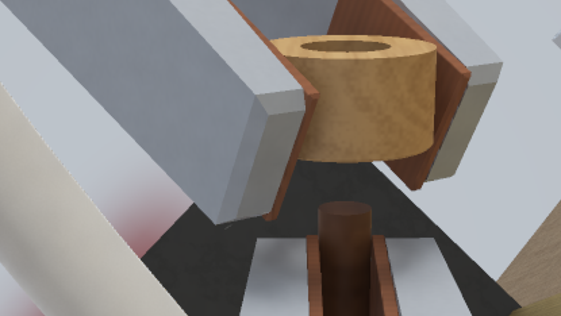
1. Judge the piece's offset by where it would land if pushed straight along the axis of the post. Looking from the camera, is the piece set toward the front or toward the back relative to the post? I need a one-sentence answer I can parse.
It is set toward the front.
